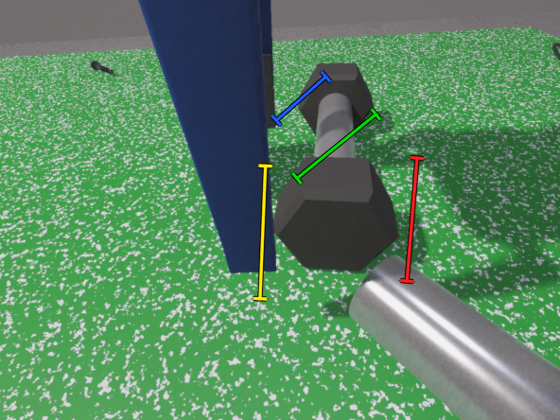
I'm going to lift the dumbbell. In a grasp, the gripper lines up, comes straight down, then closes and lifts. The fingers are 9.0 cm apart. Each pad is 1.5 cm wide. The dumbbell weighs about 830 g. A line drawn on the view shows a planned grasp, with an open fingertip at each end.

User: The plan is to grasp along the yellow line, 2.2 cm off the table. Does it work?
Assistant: No.
